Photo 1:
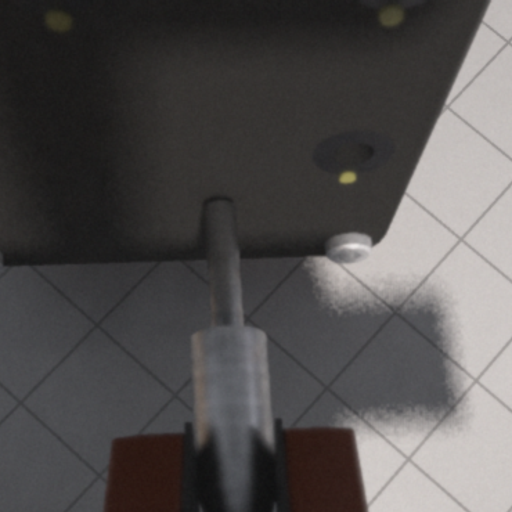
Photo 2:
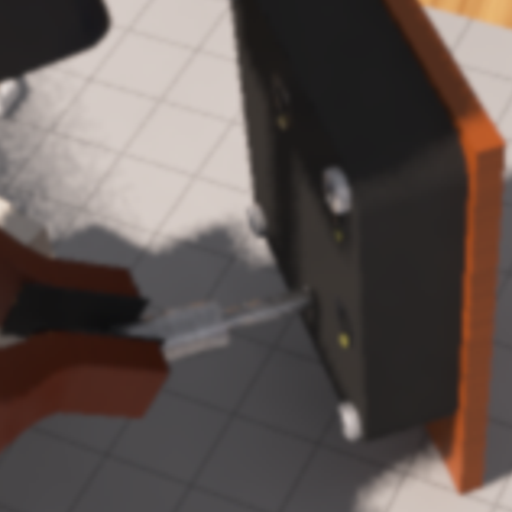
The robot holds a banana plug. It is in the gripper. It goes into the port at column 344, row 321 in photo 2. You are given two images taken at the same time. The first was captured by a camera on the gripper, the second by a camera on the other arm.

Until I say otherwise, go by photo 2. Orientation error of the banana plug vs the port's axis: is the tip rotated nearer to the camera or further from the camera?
further

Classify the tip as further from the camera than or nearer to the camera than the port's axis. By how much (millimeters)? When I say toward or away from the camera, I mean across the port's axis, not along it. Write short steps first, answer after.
Photo 2: tip at (312, 296), port at (344, 321)
Photo 1: tip at (219, 204), port at (353, 153)
Let g be the gap along the axis, d the offset away from photo 2's camera, and s the offset downward in photo 2
s ≈ -5.9 mm
In photo 2 it looks 4.2 mm out along the axis: 0.98 g + 0.2 d = 4.2
In photo 1 it looks -17.3 mm across the axis (right is positive): -0.76 d + 0.65 s = -17.3
Solving: g = 0.7 mm, d = 17.7 mm
So: further, 17.7 mm

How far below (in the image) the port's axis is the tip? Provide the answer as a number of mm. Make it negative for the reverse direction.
-5.9

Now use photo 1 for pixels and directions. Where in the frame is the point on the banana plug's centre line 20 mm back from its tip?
(229, 354)

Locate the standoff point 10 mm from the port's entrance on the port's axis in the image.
(359, 235)

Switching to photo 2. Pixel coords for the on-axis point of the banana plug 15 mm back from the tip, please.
(236, 318)

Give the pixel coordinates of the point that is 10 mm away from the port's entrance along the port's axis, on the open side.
(290, 337)

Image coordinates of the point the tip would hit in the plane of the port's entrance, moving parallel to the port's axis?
(316, 295)

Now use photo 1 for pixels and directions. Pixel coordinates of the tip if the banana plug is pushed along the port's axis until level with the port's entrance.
(219, 198)

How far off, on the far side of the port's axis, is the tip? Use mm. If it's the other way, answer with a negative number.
9.0
